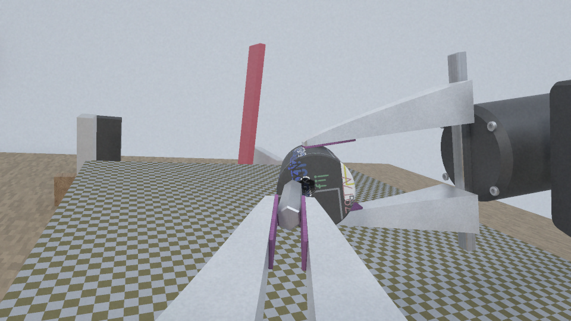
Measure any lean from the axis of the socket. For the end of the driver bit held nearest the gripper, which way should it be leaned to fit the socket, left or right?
right
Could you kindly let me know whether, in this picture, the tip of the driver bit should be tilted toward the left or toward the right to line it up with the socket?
The tip should be tilted toward the left.
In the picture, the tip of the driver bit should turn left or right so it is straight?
left
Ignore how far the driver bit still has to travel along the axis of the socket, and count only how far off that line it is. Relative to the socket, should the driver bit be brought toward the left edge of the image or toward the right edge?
It should be brought toward the right edge.
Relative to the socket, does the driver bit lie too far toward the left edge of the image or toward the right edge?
It lies too far toward the left edge.
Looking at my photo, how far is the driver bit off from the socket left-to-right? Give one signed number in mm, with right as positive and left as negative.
-6.0 mm
